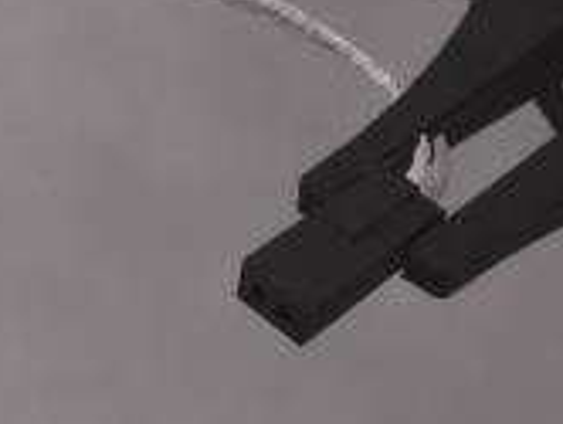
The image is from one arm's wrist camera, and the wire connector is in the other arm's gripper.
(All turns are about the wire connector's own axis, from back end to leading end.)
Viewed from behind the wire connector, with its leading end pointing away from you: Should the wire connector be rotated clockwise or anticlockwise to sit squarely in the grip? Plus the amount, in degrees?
6 degrees clockwise

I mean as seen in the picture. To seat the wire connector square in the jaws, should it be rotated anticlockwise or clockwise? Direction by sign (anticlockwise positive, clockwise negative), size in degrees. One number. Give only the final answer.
6

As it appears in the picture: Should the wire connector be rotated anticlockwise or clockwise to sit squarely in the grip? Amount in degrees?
6 degrees anticlockwise
